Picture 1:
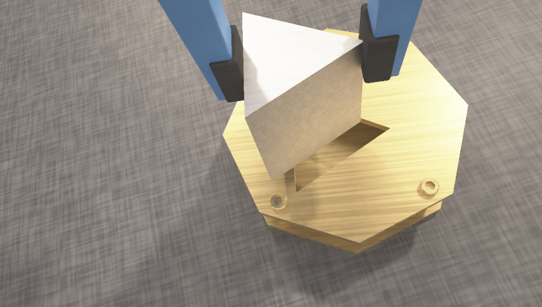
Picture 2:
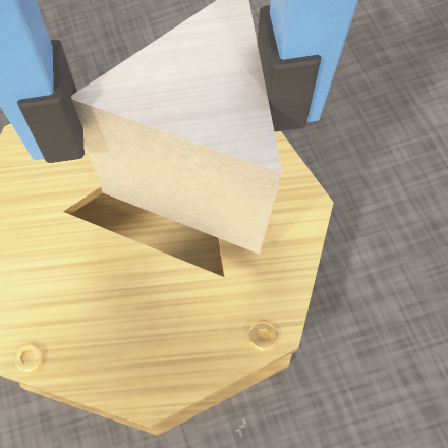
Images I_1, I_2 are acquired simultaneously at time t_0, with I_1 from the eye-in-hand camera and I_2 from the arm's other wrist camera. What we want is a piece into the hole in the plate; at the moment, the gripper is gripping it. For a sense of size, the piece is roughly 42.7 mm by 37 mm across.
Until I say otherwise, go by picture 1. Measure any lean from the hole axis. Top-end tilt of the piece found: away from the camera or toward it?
The top end is tilted 3° away from the camera.

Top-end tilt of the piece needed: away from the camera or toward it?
The top end needs tilting 3° toward the camera.

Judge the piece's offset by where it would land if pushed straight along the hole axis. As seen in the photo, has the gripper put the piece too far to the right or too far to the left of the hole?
It has put it too far to the left.
